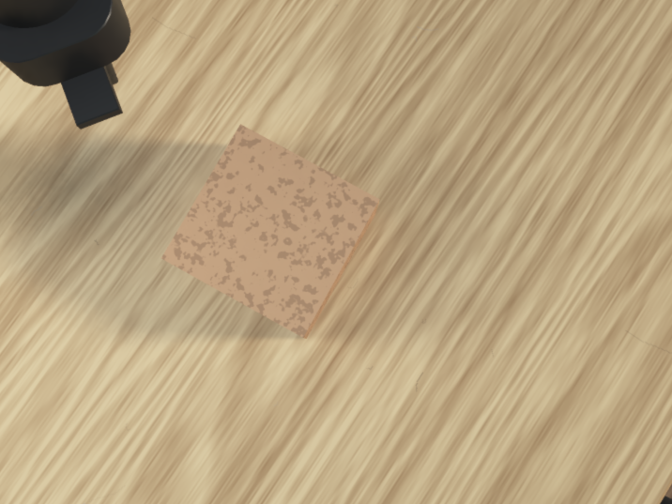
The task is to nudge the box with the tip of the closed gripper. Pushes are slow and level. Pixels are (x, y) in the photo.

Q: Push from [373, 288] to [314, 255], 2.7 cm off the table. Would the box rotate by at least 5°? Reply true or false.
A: false
